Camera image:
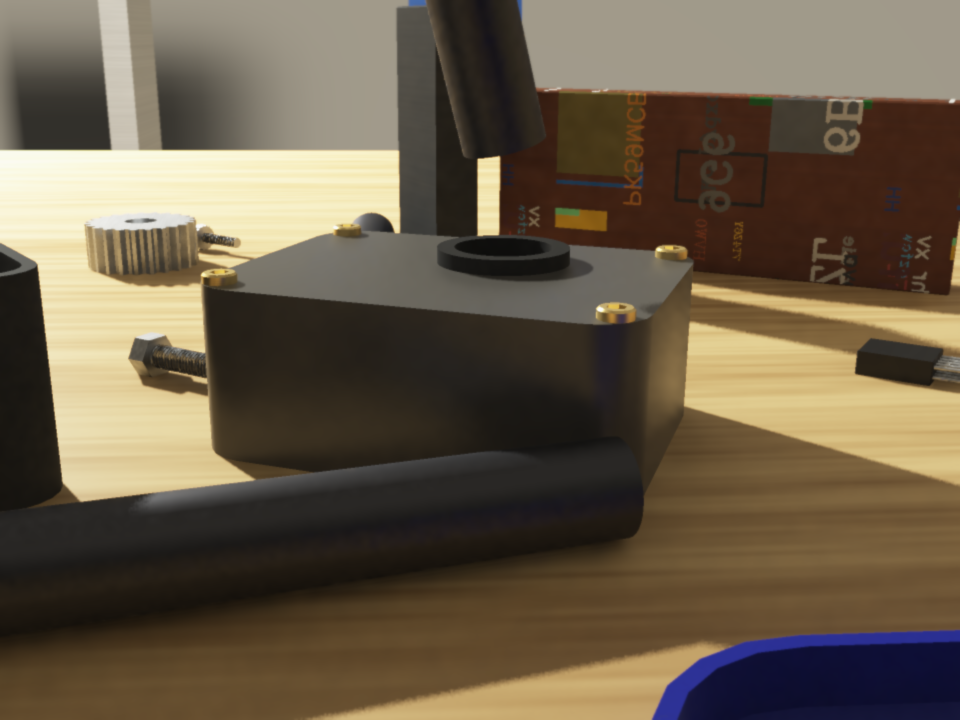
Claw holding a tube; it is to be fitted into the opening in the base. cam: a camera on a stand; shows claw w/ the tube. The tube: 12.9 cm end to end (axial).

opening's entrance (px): (503, 246)
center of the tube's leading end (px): (504, 144)
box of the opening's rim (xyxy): [454, 237, 552, 256]
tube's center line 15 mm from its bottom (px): (487, 70)
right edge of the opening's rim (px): (552, 247)
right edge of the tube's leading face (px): (546, 135)
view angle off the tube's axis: 77°
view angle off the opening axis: 79°
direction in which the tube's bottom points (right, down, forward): [0.23, 0.89, 0.40]
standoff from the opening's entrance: 21.5 mm
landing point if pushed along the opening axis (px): (503, 250)
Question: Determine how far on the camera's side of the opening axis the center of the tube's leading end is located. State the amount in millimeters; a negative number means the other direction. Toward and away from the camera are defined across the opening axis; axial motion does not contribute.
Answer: +4.3
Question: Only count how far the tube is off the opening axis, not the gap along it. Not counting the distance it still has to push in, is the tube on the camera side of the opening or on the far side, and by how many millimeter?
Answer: On the camera side, 4.3 mm.
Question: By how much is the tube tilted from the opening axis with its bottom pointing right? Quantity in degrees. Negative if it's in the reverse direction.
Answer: +14
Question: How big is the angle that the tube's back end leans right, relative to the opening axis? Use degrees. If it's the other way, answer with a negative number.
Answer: -14
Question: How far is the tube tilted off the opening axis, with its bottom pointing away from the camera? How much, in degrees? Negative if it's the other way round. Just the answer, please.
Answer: +8
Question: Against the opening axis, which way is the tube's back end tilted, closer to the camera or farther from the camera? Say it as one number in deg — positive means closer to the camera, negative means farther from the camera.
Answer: +8
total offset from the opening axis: 4.3 mm
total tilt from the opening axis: 16°
